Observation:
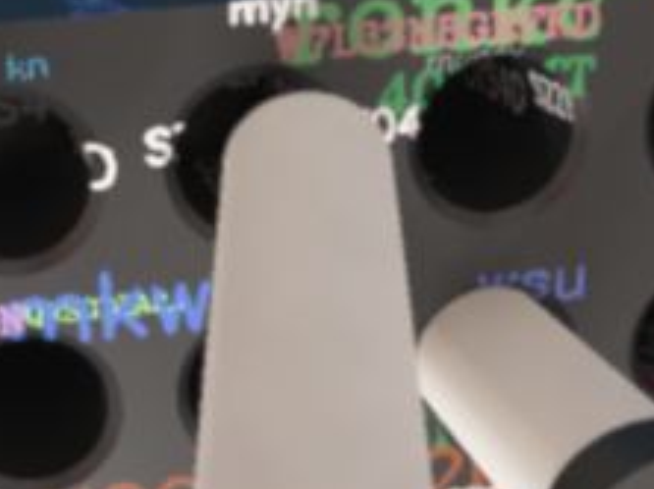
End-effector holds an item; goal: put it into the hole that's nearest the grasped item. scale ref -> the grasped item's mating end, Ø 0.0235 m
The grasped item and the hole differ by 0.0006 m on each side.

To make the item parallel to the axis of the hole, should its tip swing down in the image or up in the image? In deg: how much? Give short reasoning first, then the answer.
Tip at [307, 166]
50 mm back along its center line: [310, 365]
If it were straight, that would be at [417, 277]
The difference has a component of 92.0 px down in the image
At about 8.45 px/mm, that's 92.0 / 8.45 = 10.9 mm
Its back end leans asin(10.9 / 50) = 13° that way, so its tip points up in the image
Answer: 13° down
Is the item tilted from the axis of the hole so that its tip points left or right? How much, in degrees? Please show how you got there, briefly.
Tip at [307, 166]
50 mm back along its center line: [310, 365]
If it were straight, that would be at [417, 277]
The difference has a component of 94.9 px left
At about 8.75 px/mm, that's 94.9 / 8.75 = 10.8 mm
Its back end leans asin(10.8 / 50) = 12° that way, so its tip points right
Answer: 12° right
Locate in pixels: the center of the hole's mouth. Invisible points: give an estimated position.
[258, 160]
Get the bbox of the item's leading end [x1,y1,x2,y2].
[232, 98, 382, 231]
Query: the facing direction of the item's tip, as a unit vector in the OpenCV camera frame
[0.10, -0.55, 0.83]
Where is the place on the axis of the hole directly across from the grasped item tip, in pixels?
[274, 177]
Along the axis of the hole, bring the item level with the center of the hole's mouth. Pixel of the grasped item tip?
[290, 150]
